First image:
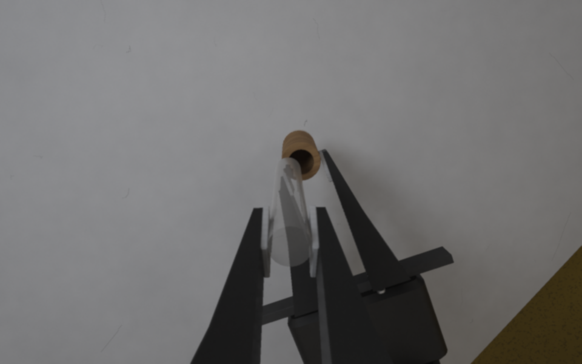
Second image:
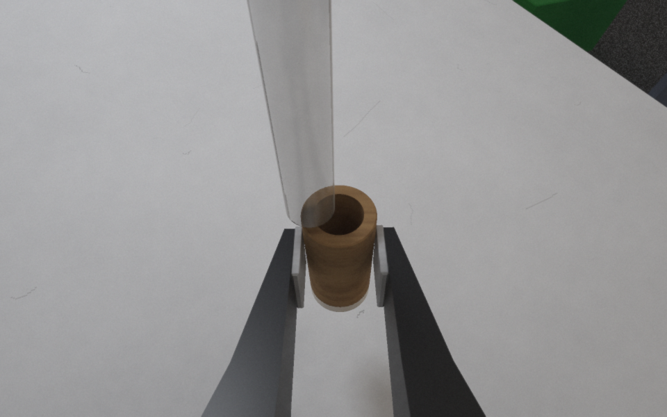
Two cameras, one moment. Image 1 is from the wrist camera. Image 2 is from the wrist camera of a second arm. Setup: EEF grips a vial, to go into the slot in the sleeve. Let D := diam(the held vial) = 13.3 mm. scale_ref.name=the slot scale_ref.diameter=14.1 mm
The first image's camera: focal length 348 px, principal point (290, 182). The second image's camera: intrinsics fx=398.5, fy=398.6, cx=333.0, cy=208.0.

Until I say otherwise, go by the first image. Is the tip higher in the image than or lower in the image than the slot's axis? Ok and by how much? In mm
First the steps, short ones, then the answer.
Tip at (288, 169), slot at (301, 162)
Gap along the axis ≈ 2.9 mm
Pushed straight in, it lands at (288, 167)
Its miss has a component of 5.6 px down in the image
Scale that way ≈ 1.8 px/mm
Offset = 5.6 / 1.8 = 3.1 mm
Answer: 3.1 mm lower
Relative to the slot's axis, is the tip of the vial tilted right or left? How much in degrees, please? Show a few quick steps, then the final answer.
Tip at (288, 169)
50 mm back along its center line: (288, 202)
If it were straight, that would be at (288, 203)
The difference has a component of 0.9 px right
At about 2.53 px/mm, that's 0.9 / 2.53 = 0.4 mm
Its rear end leans asin(0.4 / 50) = 0° that way
Answer: 0°
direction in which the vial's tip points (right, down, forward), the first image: [-0.02, -0.30, 0.95]
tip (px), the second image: (310, 209)
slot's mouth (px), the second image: (338, 213)
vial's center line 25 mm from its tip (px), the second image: (303, 142)
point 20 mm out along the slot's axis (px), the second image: (338, 164)
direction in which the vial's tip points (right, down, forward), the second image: [0.01, 0.59, 0.81]
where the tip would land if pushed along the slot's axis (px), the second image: (311, 215)
